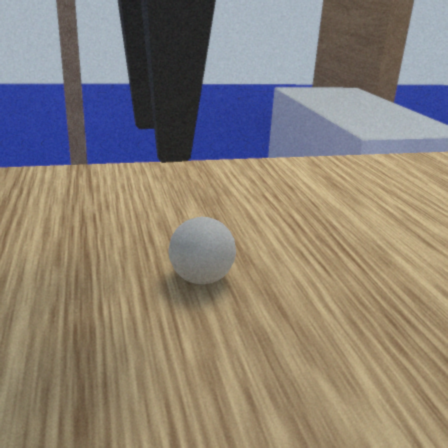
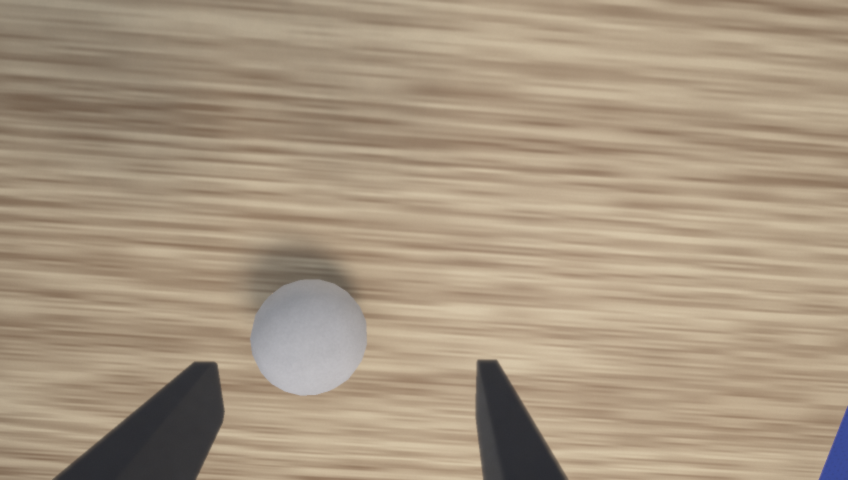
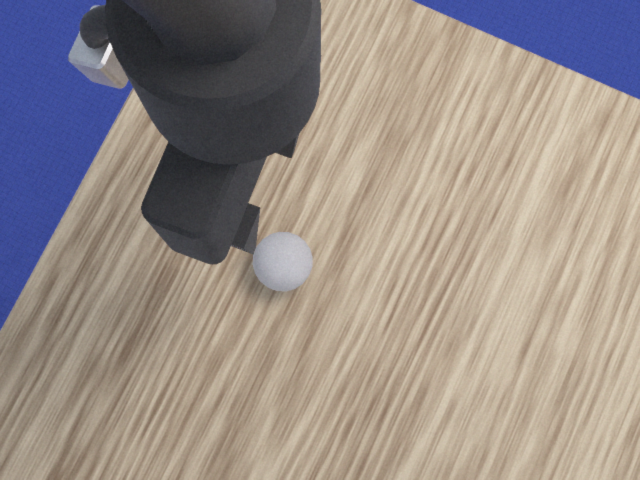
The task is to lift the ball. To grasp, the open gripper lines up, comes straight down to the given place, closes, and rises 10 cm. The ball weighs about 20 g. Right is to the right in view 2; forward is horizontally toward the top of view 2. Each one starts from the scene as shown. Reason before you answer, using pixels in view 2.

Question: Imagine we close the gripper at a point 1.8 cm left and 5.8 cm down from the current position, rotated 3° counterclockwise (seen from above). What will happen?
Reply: Open fingertips: [229, 291] and [406, 283]
Their height above the table: 2.2 cm
Way in: clear.
The fingers overlap it by 1.4 cm from their tips.
They meet a corner or a slope.
That's too steep for friction to hold.
Answer: It slips out as the fingers close.

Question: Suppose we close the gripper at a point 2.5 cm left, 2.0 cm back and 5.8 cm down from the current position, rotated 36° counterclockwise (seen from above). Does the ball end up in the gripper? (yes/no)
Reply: Open fingertips: [236, 381] and [368, 291]
Their height above the table: 2.3 cm
Way in: clear.
The fingers overlap it by 1.7 cm from their tips.
Width at the pads: 3.8 cm
Once gripped, the pads press on it about 10° from head-on.
Weight: about 20 g
Center of mass: [310, 336], 0.2 cm horizontally from the middle of where it's gripped
The pads can hold that.
Answer: yes

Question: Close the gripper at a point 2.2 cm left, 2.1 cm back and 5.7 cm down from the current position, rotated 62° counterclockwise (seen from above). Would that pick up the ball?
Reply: Open fingertips: [277, 407] and [345, 272]
Their height above the table: 2.3 cm
Way in: clear.
The fingers overlap it by 1.7 cm from their tips.
Width at the pads: 3.8 cm
Once gripped, the pads press on it about 10° from head-on.
Weight: about 20 g
Center of mass: [310, 336], 0.1 cm horizontally from the middle of where it's gripped
The pads can hold that.
Answer: Yes
